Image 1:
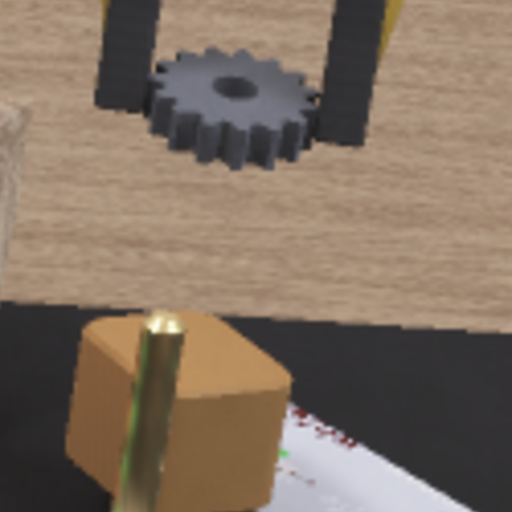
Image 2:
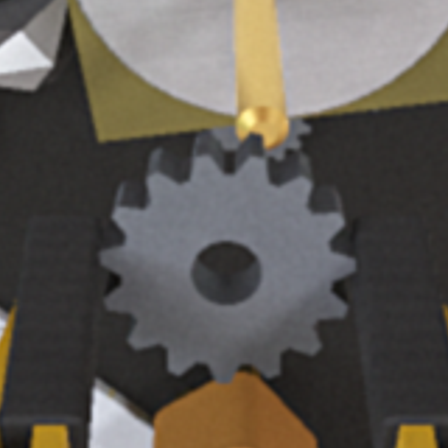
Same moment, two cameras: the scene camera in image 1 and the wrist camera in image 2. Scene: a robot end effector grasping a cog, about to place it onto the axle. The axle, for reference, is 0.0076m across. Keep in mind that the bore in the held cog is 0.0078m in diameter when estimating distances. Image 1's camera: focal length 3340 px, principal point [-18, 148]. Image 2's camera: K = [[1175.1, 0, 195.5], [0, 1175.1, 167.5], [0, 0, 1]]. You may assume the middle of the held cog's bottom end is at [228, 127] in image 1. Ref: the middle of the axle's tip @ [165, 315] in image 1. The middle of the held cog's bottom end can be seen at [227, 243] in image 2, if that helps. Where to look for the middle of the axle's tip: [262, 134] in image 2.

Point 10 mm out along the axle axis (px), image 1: [174, 261]
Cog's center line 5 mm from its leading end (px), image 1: [232, 101]
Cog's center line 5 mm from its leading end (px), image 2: [226, 263]
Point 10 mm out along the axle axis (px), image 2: [265, 171]
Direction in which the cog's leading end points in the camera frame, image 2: [0.03, -0.37, 0.93]
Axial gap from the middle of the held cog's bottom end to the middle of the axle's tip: 38 mm
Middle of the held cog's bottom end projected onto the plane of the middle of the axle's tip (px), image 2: [225, 88]
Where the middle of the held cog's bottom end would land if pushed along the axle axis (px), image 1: [193, 337]
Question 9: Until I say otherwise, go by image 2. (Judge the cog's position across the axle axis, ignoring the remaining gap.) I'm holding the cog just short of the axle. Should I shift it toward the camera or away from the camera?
I should shift it away from the camera.
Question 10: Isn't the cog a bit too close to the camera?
Yes
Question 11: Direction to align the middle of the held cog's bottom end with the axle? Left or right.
Right
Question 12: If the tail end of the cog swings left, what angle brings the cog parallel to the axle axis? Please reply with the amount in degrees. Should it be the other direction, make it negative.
0
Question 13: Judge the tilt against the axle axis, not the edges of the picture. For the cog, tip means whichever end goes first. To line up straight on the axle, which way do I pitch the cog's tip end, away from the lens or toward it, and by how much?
Toward the lens, 10°
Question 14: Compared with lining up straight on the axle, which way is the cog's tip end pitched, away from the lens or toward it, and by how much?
Away from the lens, 10°
